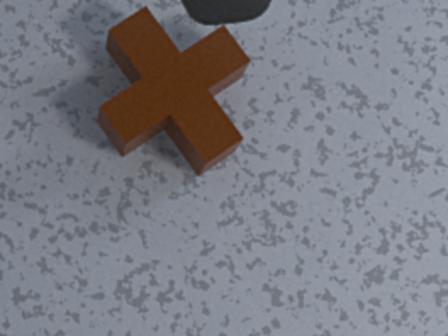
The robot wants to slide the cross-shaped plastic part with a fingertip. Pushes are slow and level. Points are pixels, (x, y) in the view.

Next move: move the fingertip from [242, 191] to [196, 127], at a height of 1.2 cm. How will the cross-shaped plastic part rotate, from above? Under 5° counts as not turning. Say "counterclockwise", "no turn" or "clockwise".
no turn
